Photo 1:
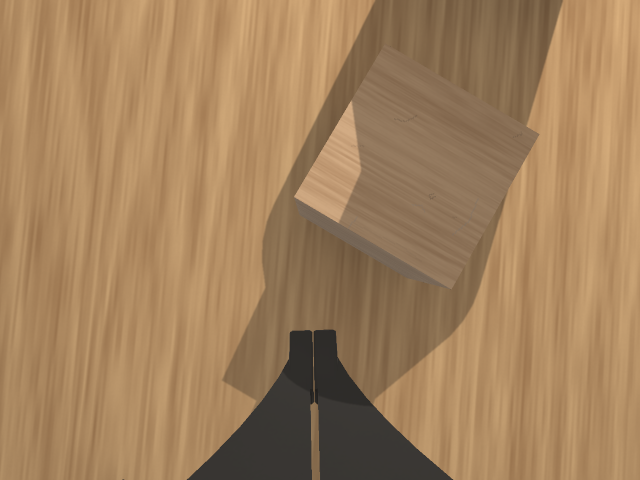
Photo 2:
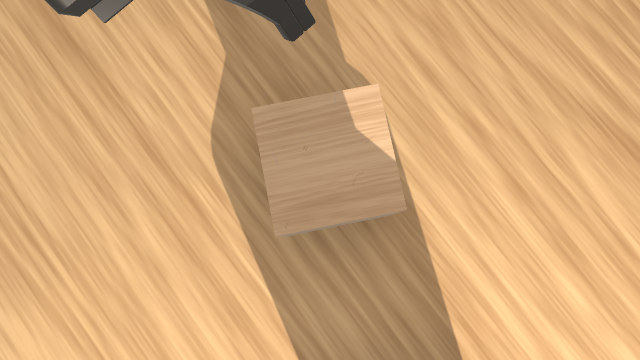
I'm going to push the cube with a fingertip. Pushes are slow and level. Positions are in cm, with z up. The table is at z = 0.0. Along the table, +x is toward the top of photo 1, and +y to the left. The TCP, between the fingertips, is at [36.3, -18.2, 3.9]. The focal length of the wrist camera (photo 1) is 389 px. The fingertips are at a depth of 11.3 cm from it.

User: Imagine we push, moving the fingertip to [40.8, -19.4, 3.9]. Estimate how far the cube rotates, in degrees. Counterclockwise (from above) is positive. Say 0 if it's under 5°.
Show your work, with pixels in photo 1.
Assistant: The push goes from [313, 337] to [355, 184].
In photo 1, it goes mostly up.
The center of mass is at [397, 181]. Projected to the push's height, it's at [409, 172].
The push's line passes left of the center of mass.
Pushing up, left of the center of mass, turns it clockwise.
Answer: -16
